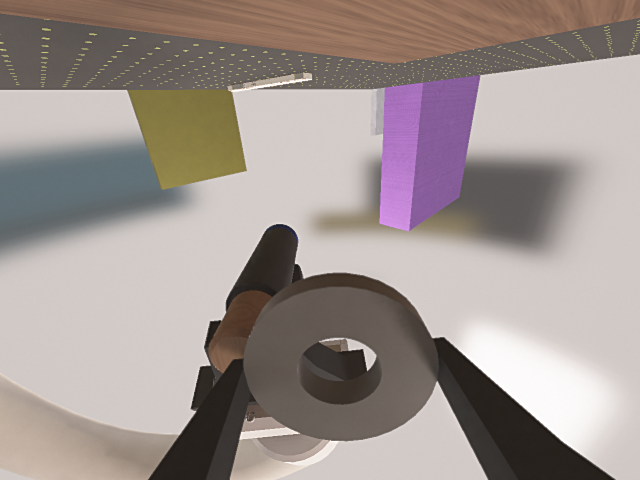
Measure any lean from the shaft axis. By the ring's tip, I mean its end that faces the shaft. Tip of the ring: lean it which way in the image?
Left

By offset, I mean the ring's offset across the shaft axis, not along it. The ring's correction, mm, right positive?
-33.4 mm

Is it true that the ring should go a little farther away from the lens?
Yes

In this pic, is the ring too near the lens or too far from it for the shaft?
Too near
